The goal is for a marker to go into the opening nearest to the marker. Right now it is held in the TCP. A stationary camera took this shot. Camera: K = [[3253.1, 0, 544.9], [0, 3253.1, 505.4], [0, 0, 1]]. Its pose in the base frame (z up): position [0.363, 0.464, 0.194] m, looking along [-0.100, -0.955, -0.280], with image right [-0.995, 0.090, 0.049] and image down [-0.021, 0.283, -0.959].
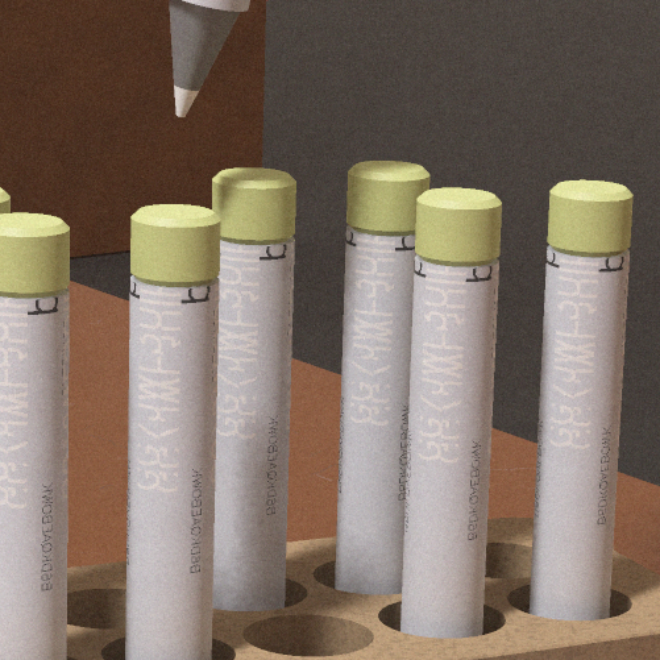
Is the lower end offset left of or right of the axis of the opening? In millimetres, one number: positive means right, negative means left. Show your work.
Lower end at [180, 116], opening at [108, 608]
Gap along the axis ≈ 77.5 mm
Pushed straight in, it lands at [171, 613]
Its miss has a component of 63.3 px right
Scale that way ≈ 6.52 px/mm
Offset = 63.3 / 6.52 = 9.7 mm
=> 9.7

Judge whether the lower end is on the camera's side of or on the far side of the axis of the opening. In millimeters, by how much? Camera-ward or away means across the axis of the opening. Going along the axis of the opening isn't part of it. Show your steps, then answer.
Lower end at [180, 116], opening at [108, 608]
Gap along the axis ≈ 77.5 mm
Pushed straight in, it lands at [171, 613]
Its miss has a component of 4.7 px towards the camera
Scale that way ≈ 2.03 px/mm
Offset = 4.7 / 2.03 = 2.3 mm
=> 2.3 mm to the camera's side

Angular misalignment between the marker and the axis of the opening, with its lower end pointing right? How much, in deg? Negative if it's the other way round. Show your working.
Lower end at [180, 116]
10 mm back along its center line: [194, 50]
If it were straight, that would be at [181, 48]
The difference has a component of 12.9 px right
At about 6.85 px/mm, that's 12.9 / 6.85 = 1.9 mm
Its tail end leans asin(1.9 / 10) = 11° that way, so its lower end points left
=> -11

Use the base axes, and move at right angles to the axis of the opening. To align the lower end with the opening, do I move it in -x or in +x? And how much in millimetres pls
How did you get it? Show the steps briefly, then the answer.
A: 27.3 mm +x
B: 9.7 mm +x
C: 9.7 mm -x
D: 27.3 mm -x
Move right ≈ -9.7 mm, along [-1.00, -0.02, 0.00]
Move away from the camera ≈ 2.3 mm, along [0.02, -1.00, 0.00]
x: -9.7 × -1.0 + 2.3 × 0.02 = 9.7 mm
=> B

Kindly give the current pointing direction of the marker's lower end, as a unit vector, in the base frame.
[0.19, -0.03, -0.98]

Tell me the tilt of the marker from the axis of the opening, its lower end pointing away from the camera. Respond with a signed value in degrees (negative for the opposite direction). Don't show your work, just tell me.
2

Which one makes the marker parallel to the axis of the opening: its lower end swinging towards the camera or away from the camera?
Towards

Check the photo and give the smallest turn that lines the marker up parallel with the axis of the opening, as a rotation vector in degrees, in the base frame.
[2, 11, 0]
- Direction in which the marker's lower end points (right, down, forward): [-0.24, 0.93, 0.28]
